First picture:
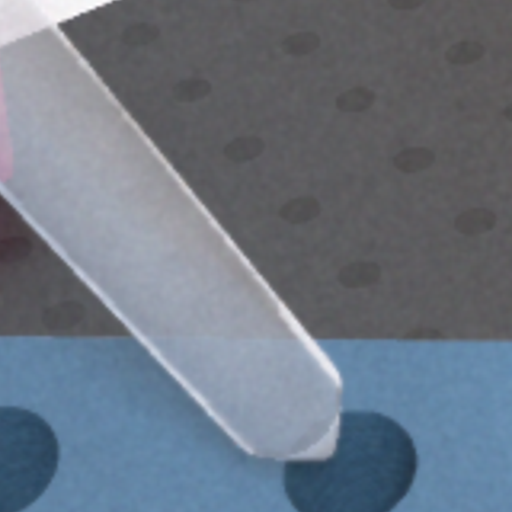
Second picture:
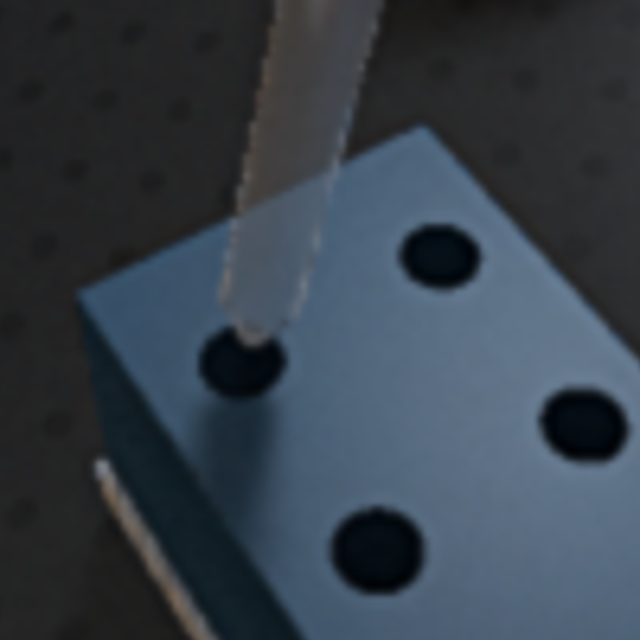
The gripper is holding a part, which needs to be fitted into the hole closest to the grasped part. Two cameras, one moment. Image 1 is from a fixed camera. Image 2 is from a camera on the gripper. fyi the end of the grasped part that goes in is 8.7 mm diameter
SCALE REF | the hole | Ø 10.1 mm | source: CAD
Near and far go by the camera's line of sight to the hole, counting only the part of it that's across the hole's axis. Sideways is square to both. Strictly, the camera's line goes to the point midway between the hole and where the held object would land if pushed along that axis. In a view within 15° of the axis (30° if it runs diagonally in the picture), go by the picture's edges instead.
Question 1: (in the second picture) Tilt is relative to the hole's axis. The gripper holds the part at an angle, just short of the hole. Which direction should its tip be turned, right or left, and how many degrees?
Right, 9.0 degrees

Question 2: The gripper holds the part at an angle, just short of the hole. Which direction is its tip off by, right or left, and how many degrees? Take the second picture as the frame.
Left, 9.0 degrees

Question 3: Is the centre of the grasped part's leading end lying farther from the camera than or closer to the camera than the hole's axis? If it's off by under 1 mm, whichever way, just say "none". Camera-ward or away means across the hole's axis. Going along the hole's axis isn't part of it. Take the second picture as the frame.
none
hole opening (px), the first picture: [350, 468]
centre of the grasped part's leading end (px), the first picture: [321, 445]
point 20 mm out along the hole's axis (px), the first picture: [275, 315]
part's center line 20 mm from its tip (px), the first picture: [215, 324]
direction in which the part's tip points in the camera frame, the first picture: [0.18, 0.31, 0.93]
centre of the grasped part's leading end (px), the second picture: [251, 338]
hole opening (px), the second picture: [242, 361]
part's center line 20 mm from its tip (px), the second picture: [277, 226]
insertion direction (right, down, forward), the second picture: [-0.04, 0.66, 0.75]
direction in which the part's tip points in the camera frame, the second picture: [-0.19, 0.66, 0.72]
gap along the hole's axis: 4.8 mm
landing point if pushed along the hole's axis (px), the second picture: [252, 362]
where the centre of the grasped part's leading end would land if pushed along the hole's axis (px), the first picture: [338, 479]

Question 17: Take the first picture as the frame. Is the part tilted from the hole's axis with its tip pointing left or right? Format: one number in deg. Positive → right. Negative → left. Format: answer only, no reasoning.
7.8

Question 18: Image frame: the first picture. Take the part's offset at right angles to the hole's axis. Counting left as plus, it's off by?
1.1 mm

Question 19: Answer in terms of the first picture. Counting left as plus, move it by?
-1.1 mm
